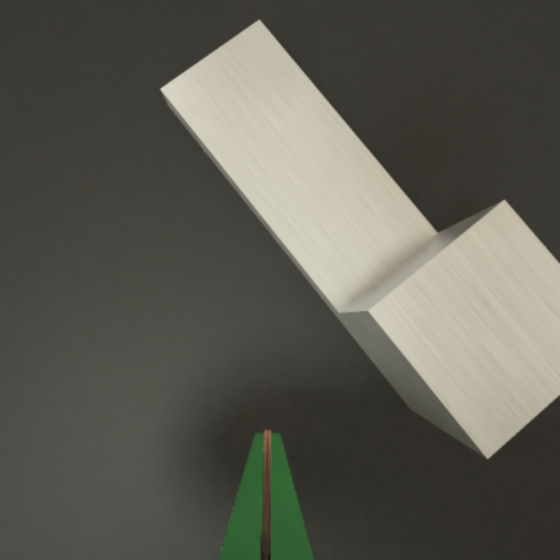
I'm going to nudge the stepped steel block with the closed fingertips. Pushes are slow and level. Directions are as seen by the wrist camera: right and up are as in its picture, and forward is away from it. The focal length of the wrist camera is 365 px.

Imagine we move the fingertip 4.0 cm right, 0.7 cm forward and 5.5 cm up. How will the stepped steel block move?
It slides along with almost no turn.

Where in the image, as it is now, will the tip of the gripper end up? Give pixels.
[394, 262]

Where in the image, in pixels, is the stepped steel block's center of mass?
[392, 264]
